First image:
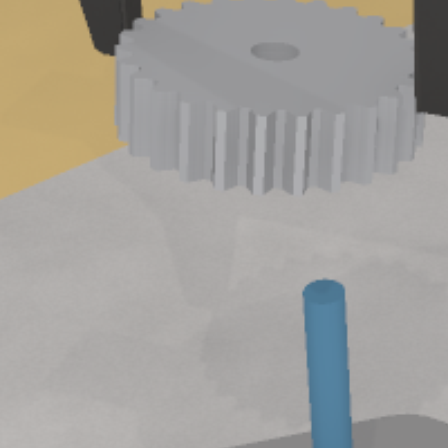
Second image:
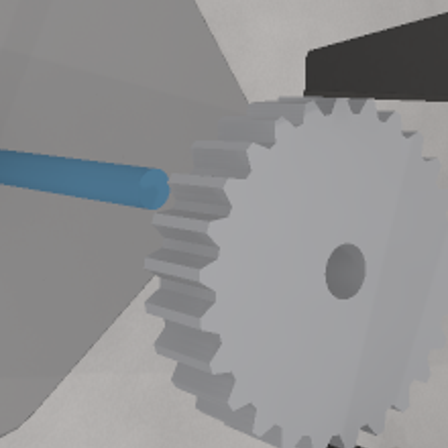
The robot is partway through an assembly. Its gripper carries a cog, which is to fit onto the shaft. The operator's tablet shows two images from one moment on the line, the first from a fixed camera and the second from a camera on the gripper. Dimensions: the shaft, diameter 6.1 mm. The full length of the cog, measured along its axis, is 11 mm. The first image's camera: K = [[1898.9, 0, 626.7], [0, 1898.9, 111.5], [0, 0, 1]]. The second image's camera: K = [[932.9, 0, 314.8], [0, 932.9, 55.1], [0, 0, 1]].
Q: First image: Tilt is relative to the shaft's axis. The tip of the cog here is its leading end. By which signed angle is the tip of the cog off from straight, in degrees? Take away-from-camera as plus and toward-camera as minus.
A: -6°
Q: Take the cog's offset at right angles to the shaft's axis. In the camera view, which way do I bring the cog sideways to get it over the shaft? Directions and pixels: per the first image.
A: To the right
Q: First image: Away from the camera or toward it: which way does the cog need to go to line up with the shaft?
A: toward
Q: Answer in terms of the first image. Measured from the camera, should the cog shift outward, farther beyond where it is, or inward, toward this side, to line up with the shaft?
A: Inward
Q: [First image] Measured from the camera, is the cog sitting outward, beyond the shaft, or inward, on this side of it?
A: Outward
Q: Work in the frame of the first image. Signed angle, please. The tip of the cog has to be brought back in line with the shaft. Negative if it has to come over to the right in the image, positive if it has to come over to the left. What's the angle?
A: -6°
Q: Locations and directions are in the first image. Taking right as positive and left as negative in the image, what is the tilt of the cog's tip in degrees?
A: -6°
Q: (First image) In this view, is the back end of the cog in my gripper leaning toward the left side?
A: No
